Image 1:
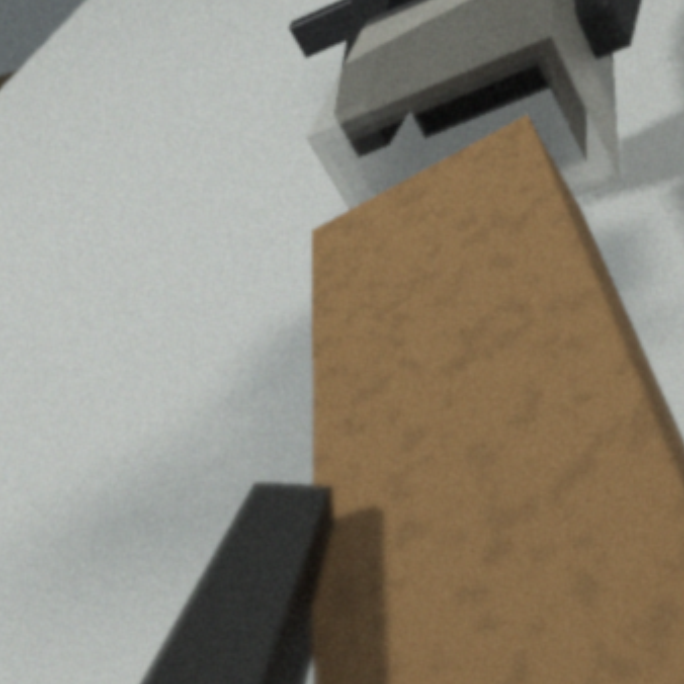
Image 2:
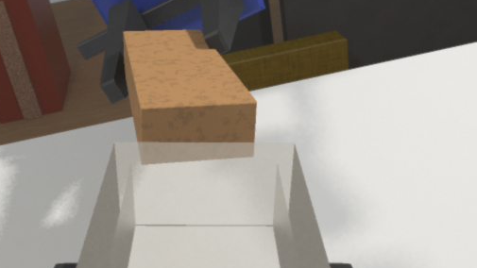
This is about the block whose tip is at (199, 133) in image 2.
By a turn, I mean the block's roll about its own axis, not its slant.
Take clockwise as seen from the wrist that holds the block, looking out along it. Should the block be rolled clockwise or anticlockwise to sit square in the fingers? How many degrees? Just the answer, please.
29° clockwise
